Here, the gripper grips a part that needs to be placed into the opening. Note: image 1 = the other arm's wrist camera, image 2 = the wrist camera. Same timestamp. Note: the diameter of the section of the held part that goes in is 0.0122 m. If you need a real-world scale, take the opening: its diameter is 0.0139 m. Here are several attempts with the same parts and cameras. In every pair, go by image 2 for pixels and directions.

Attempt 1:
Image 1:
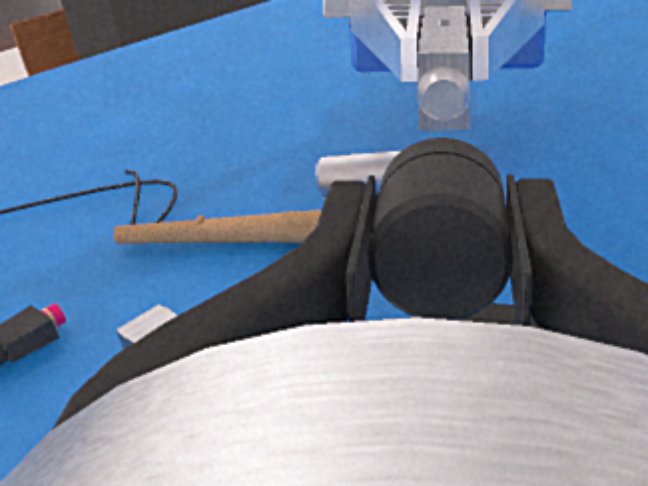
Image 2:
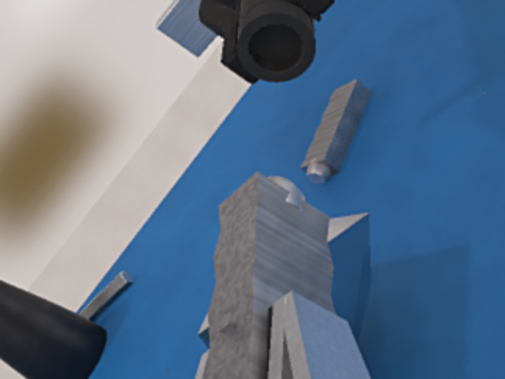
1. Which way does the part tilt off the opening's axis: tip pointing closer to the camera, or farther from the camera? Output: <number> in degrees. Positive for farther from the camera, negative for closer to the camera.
0
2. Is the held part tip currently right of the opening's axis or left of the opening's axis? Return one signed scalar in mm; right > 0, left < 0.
0.0
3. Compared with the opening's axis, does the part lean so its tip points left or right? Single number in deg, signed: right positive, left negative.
0
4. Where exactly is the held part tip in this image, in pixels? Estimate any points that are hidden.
x=274, y=192
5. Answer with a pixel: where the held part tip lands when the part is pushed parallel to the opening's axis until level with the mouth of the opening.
x=276, y=49

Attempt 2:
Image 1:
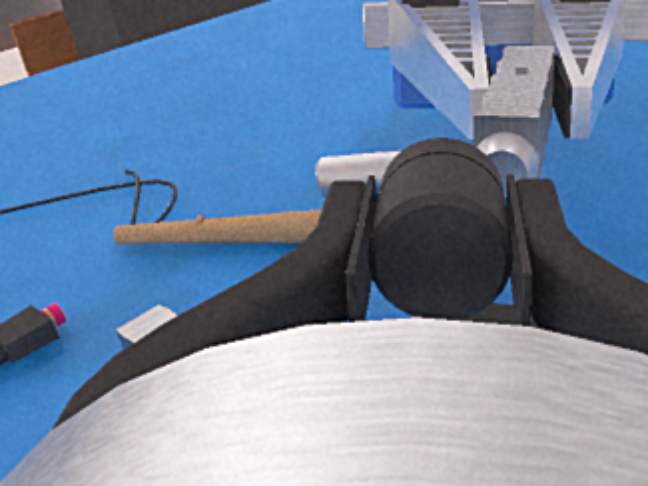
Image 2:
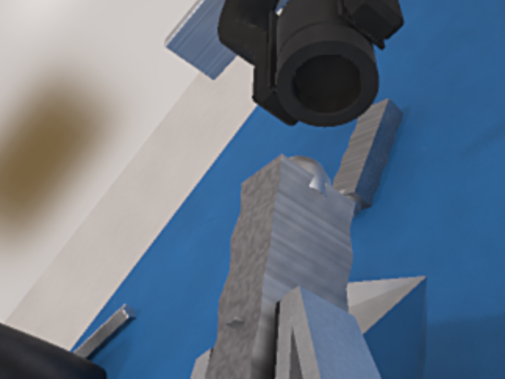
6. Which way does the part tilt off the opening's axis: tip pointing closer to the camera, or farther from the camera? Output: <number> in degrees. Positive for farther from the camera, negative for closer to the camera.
-7
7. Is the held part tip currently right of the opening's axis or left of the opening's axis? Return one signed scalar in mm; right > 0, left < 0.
-6.2
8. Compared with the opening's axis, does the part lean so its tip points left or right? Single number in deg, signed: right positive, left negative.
7
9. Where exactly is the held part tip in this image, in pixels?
x=301, y=171
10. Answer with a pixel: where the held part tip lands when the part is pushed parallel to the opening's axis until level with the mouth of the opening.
x=299, y=124

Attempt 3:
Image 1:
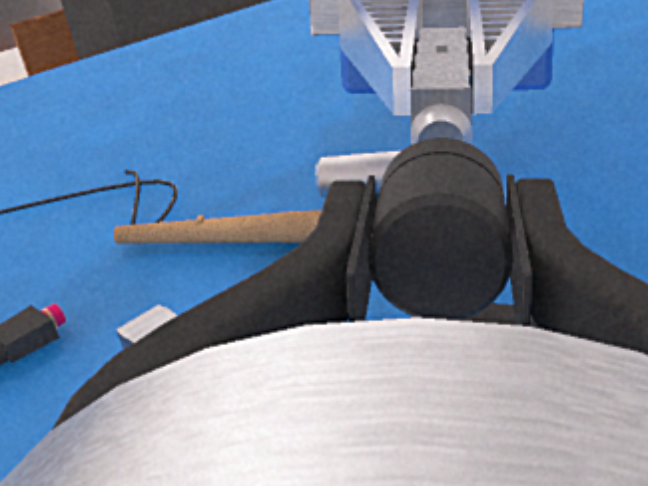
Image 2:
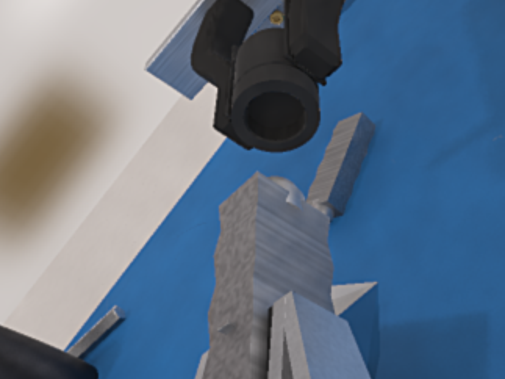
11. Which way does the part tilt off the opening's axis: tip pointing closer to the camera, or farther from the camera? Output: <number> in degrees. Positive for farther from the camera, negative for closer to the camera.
0
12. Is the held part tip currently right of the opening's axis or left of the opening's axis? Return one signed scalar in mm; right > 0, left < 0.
0.1
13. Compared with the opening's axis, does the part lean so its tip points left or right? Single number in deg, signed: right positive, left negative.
0
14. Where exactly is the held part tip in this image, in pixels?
x=275, y=193
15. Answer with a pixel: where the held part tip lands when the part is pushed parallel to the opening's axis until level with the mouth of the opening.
x=275, y=116

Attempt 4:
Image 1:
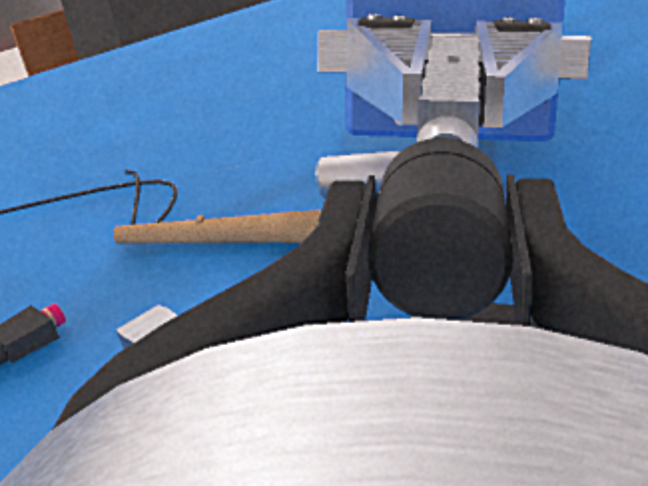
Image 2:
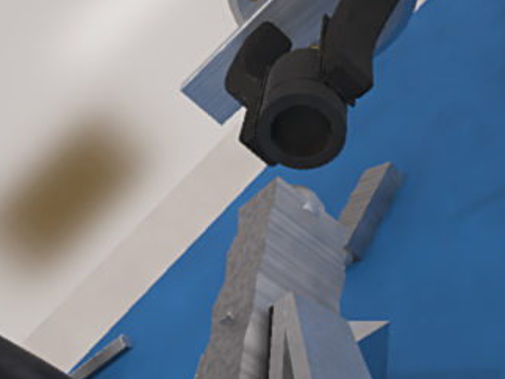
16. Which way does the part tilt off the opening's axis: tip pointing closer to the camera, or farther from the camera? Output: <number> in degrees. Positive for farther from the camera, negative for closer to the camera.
-1
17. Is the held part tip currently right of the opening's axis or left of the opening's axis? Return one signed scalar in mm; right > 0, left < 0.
0.9
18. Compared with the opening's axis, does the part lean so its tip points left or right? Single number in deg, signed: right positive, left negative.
1
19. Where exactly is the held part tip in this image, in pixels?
x=296, y=202
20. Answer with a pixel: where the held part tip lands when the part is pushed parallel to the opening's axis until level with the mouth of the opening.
x=304, y=139
